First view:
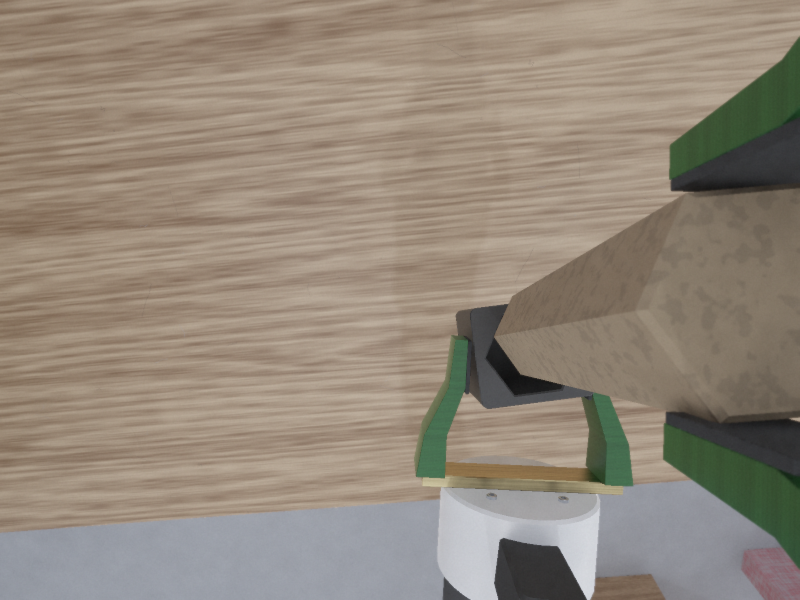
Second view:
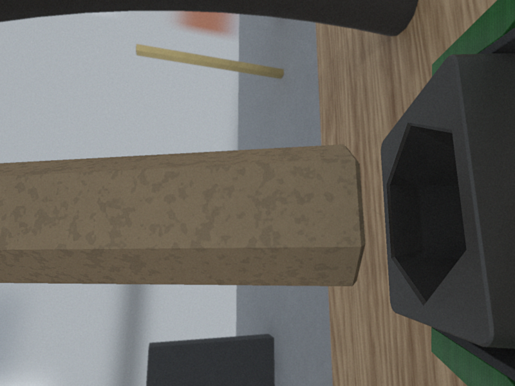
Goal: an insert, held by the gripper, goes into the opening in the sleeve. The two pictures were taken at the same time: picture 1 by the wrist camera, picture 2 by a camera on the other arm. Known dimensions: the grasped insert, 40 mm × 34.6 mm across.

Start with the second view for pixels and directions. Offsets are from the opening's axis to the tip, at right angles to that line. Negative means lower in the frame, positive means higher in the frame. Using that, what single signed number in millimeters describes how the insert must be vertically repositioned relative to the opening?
+1 mm
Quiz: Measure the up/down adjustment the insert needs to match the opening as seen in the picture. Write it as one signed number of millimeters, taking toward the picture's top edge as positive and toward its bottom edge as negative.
+1 mm
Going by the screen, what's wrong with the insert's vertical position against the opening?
It's low
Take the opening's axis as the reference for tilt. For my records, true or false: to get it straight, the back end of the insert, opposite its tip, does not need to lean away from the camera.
True
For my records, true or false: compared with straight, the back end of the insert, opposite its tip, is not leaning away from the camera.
False
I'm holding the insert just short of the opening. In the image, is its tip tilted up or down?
Up
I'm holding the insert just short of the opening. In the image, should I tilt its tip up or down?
Down
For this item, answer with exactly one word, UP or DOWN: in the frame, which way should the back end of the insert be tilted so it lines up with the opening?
UP
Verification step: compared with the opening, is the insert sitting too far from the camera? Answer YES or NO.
YES
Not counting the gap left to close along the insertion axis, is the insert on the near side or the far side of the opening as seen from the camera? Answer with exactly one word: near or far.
far
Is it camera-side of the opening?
No.
